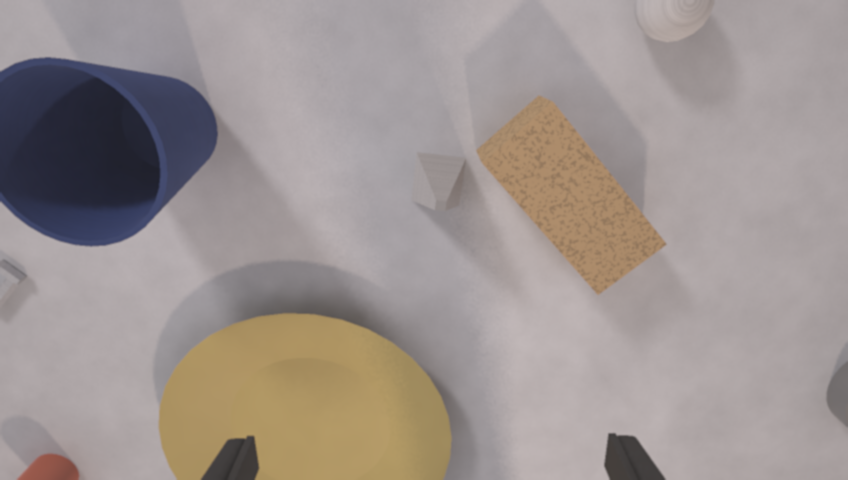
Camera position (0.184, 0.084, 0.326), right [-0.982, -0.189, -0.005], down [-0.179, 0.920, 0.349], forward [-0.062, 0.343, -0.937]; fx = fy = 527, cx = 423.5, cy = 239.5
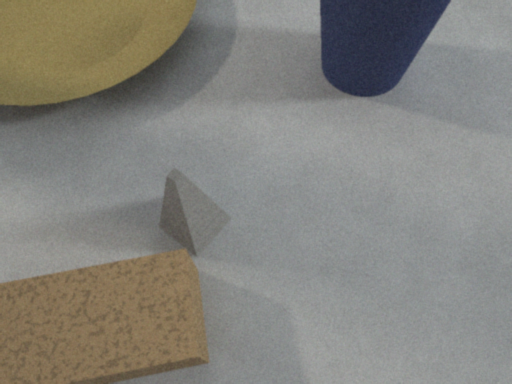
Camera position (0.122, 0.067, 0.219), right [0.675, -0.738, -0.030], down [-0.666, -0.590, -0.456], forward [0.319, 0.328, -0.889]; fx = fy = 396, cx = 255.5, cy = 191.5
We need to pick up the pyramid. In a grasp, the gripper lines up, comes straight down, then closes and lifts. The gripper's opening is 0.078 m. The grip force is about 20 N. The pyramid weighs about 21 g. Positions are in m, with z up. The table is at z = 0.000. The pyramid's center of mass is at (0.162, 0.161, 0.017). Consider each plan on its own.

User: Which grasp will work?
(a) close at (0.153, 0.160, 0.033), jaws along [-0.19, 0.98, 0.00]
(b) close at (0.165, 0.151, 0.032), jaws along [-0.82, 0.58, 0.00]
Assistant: (a)
